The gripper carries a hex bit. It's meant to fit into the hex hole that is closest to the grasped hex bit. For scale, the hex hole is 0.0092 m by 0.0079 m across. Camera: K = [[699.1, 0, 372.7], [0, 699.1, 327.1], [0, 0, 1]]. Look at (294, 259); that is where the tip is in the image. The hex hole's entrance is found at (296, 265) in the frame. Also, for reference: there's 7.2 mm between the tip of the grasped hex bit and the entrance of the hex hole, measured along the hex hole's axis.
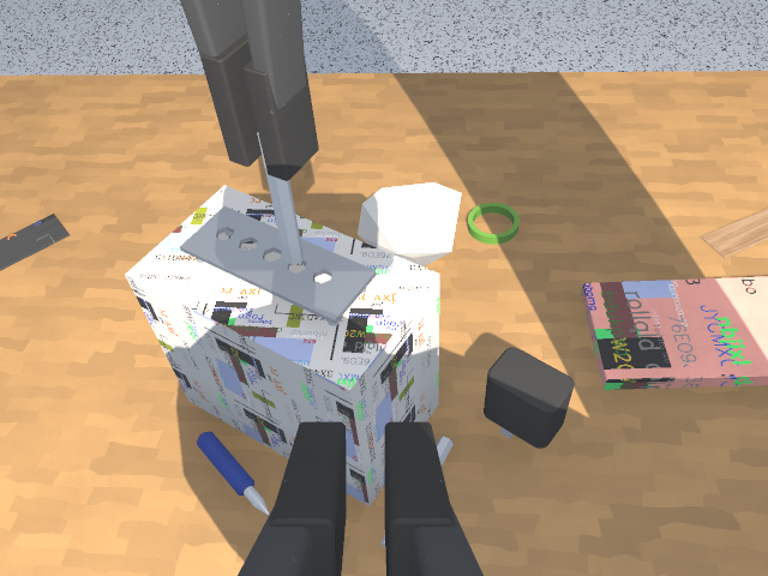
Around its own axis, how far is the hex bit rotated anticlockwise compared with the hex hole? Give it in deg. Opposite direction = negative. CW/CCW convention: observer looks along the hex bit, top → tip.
2
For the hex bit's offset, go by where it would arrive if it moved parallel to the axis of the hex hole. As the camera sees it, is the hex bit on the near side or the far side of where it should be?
the near side
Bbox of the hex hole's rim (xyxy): [287, 258, 306, 273]
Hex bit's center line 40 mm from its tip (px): (279, 186)
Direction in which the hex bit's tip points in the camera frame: [0.05, 0.61, 0.79]
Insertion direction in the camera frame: [0.07, 0.62, 0.78]
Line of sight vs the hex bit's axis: 44°
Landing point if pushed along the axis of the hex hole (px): (297, 270)
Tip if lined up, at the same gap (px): (294, 254)
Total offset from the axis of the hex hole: 2.9 mm
